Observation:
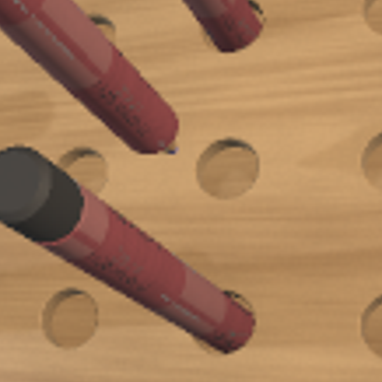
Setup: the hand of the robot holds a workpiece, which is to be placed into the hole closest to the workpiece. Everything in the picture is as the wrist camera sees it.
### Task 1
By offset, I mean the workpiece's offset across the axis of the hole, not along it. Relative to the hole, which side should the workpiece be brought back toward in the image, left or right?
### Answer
Right
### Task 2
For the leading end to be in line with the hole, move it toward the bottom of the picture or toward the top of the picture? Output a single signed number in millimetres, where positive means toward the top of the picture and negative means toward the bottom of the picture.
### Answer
+1.6
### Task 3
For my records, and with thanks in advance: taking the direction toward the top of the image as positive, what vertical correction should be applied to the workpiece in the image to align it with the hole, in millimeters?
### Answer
+1.6 mm
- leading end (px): [173, 151]
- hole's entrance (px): [225, 167]
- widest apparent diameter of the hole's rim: 64 px
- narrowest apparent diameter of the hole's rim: 57 px
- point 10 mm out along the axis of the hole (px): [211, 152]
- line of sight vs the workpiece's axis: 24.7°
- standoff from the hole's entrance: 18.4 mm
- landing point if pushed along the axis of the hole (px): [202, 180]
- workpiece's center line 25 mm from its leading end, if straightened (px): [126, 104]
